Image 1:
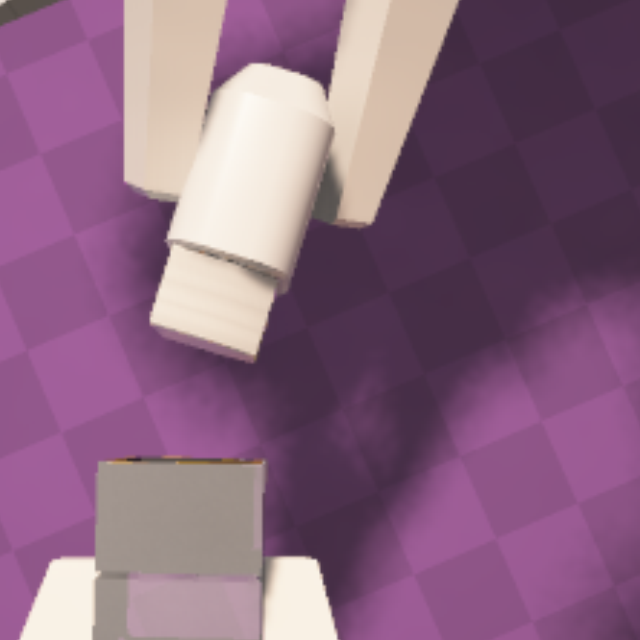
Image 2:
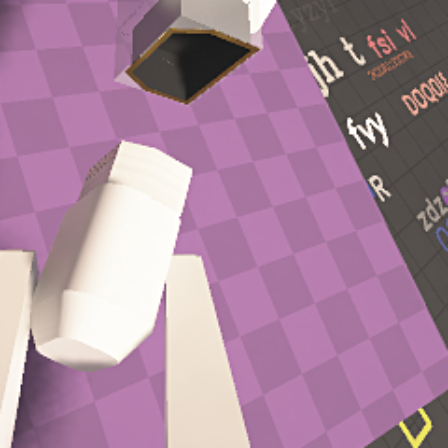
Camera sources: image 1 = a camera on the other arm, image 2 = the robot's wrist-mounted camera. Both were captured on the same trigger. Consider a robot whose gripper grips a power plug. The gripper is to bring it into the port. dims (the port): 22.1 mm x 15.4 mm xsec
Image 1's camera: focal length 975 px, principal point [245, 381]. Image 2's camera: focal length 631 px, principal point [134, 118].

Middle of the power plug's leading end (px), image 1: [205, 345]
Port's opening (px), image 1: [190, 460]
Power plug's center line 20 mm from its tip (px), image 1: [246, 212]
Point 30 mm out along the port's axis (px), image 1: [196, 219]
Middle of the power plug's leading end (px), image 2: [135, 171]
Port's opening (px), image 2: [184, 65]
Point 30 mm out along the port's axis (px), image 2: [186, 209]
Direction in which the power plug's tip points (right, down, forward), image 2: [0.26, -0.76, 0.59]
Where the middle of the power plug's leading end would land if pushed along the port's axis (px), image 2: [137, 105]
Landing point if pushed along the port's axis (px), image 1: [203, 457]
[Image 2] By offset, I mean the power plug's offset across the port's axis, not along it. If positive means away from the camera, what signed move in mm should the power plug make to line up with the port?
-15 mm
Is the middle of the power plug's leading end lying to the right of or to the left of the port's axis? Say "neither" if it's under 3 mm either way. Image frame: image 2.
Left
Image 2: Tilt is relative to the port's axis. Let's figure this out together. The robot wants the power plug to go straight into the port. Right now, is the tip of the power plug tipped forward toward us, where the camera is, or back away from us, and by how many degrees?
Back away from us, 9 degrees.
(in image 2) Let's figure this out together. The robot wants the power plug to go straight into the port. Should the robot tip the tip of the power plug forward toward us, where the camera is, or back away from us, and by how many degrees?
Forward toward us, 9 degrees.
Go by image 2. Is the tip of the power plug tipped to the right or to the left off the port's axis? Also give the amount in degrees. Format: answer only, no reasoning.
13° right
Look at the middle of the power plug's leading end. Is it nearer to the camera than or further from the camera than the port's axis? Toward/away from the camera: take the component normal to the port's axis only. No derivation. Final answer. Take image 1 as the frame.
Further
